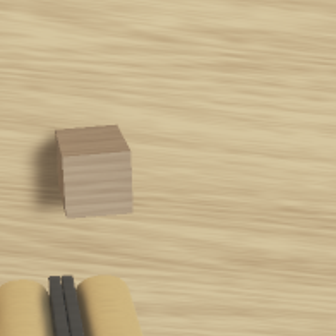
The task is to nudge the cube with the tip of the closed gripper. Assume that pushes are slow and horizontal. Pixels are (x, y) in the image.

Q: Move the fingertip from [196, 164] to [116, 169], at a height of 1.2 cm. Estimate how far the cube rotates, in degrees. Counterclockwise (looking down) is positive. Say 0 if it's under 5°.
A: 0
